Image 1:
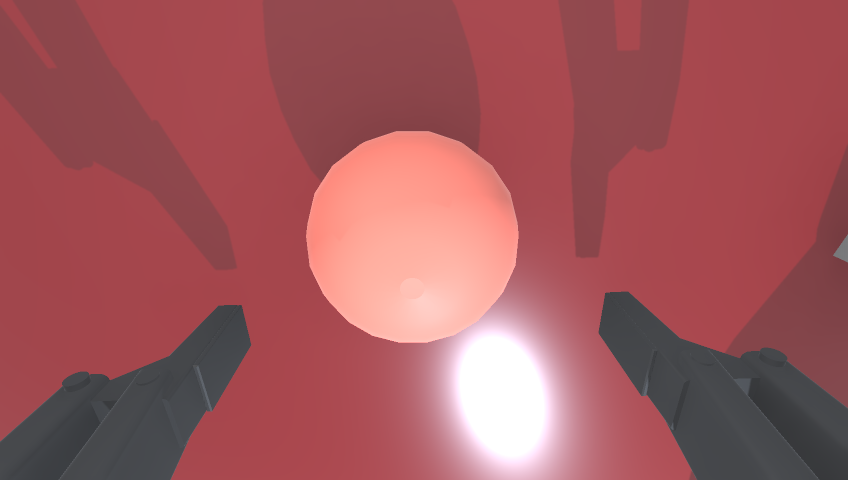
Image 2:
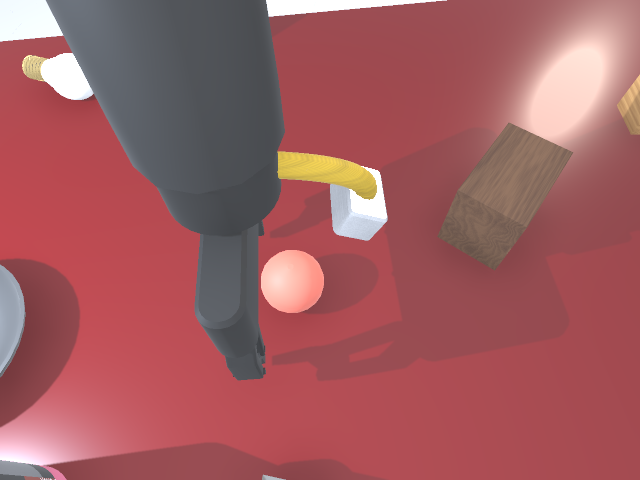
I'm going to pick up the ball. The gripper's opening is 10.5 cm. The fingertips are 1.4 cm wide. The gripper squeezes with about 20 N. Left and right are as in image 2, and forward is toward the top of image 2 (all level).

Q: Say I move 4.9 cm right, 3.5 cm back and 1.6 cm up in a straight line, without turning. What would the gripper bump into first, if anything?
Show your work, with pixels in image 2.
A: Path of the gripper's tip: (256, 290) to (315, 325)
Height above the table: 1.6 cm to 3.2 cm
After 4.1 cm, a finger hits the ball at (287, 253).
Answer: The ball
